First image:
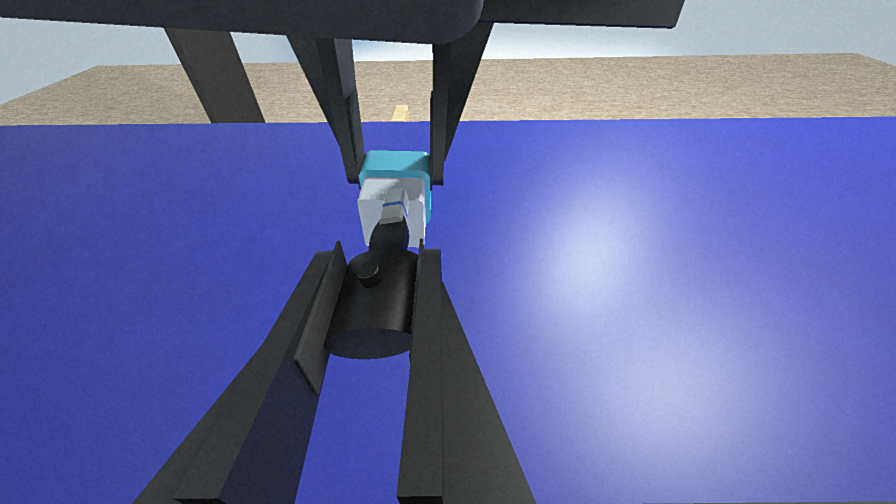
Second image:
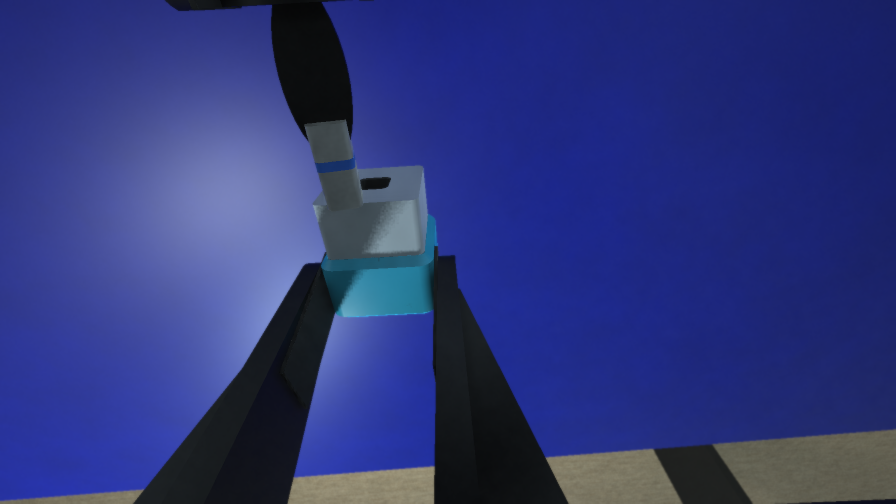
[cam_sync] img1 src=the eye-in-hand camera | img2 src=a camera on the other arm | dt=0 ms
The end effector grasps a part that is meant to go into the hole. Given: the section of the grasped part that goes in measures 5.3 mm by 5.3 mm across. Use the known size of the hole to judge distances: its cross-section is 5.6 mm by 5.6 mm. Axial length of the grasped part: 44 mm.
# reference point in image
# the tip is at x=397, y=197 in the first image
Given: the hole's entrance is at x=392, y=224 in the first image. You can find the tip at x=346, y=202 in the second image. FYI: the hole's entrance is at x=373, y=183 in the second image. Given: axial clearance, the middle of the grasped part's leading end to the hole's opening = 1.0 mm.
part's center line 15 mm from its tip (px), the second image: x=321, y=99

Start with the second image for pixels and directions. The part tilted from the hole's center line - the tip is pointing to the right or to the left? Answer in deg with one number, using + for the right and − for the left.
+1

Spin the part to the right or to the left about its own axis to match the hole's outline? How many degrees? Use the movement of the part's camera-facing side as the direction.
12° left
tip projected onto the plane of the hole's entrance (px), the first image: x=398, y=194
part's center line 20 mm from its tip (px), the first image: x=388, y=247
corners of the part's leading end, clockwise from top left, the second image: x=329, y=197, x=362, y=192, x=363, y=207, x=327, y=212

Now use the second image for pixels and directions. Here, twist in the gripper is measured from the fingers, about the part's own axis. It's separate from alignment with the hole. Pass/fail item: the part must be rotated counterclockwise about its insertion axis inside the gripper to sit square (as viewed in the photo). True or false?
False

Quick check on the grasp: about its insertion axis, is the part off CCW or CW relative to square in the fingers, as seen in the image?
CCW
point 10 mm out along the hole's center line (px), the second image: x=363, y=126
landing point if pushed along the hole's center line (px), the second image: x=347, y=208
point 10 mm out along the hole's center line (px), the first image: x=388, y=250

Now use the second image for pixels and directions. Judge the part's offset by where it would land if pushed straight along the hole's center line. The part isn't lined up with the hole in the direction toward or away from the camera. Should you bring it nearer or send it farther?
Farther

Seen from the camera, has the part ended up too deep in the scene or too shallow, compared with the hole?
Too shallow

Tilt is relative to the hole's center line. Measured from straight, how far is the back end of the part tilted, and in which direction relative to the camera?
4°, toward the camera

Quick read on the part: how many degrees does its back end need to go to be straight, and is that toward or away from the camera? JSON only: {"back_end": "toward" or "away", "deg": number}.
{"back_end": "away", "deg": 4}
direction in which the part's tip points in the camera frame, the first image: [0.00, -0.66, 0.75]

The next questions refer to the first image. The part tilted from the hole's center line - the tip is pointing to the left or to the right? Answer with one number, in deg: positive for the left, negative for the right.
-1

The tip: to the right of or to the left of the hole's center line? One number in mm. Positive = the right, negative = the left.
+0.2

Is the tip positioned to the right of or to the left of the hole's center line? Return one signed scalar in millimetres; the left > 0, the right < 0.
-0.2
